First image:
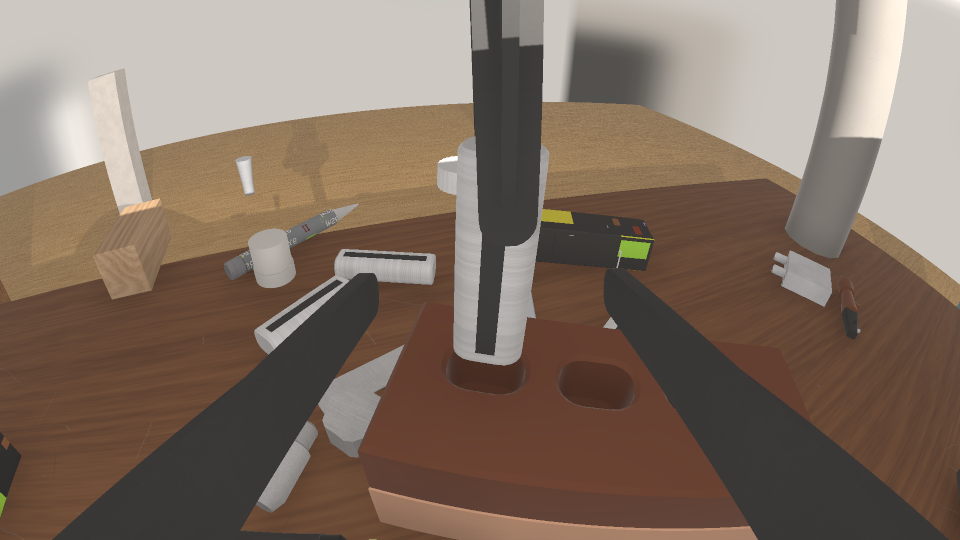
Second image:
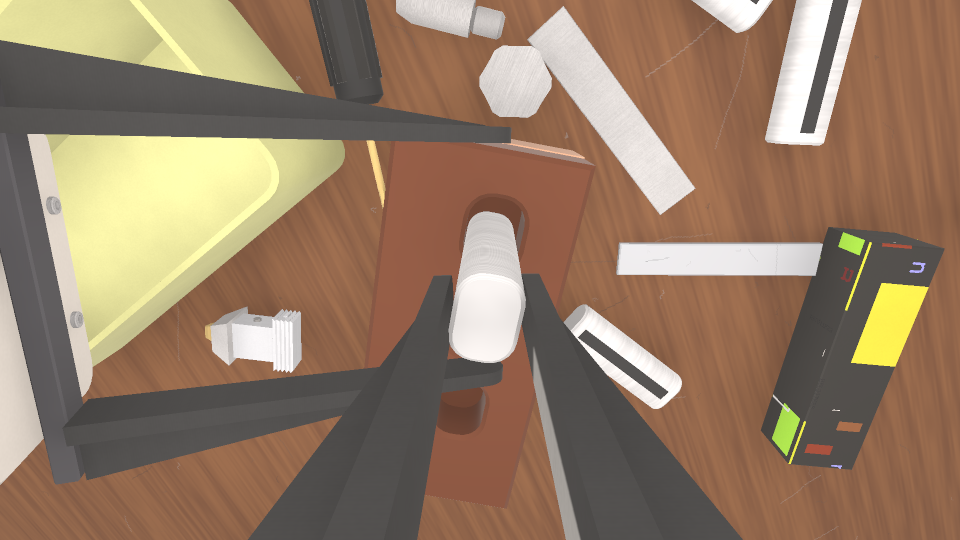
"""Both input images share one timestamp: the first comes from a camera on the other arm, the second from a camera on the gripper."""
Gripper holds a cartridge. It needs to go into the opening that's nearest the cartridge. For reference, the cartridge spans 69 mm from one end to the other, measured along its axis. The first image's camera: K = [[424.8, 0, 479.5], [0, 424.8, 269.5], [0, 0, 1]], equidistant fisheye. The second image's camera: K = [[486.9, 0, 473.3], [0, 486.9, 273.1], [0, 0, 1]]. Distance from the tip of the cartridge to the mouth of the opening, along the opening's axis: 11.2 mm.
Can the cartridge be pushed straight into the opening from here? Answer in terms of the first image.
No. Shift the cartridge 2.2 mm away from the camera. Then slide it straight in.
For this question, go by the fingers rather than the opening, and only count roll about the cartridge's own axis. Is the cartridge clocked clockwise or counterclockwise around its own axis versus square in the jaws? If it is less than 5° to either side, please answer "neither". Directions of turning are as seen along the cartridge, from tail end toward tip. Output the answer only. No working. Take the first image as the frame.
clockwise
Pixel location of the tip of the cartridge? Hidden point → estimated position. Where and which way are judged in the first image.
(487, 347)
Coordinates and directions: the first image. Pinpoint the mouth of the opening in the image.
(486, 365)
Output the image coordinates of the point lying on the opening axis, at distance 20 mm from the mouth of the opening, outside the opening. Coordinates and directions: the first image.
(490, 323)
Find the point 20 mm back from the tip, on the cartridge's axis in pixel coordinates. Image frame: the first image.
(491, 300)
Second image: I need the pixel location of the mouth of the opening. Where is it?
(493, 234)
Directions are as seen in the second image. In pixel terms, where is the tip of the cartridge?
(487, 242)
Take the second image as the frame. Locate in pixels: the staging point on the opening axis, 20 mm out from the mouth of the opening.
(494, 249)
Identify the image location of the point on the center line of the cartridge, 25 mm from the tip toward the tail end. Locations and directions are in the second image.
(487, 263)
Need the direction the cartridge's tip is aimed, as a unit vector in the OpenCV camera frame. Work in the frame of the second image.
[0.03, -0.33, 0.94]
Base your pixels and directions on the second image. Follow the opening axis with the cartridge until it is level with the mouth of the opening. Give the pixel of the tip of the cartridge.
(488, 234)
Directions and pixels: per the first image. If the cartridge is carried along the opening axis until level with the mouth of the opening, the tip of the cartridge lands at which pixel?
(486, 370)
